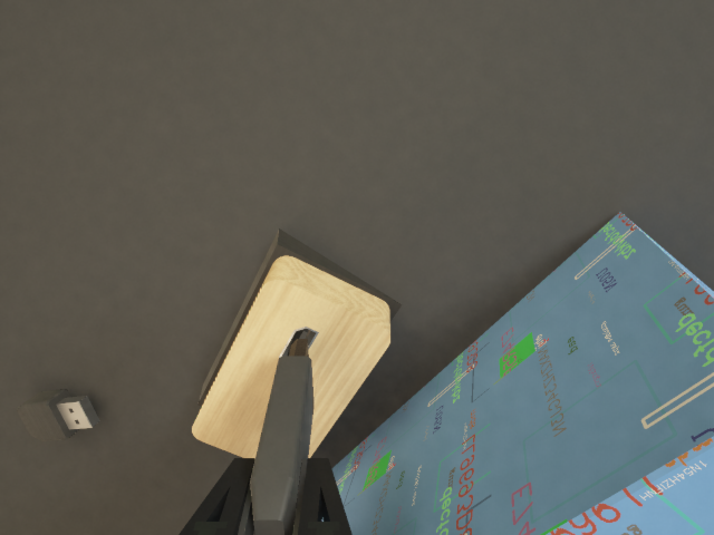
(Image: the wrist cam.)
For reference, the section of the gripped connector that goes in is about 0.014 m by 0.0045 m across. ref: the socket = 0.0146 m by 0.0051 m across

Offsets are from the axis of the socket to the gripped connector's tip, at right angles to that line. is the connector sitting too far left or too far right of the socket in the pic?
too far right

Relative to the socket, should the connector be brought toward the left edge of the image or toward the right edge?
It should be brought toward the left edge.

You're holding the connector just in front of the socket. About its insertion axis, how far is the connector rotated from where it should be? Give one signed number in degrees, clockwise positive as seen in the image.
-28°

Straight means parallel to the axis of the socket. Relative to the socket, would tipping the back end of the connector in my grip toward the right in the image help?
No

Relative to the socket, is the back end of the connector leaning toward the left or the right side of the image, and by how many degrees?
Toward the right side, 3 degrees
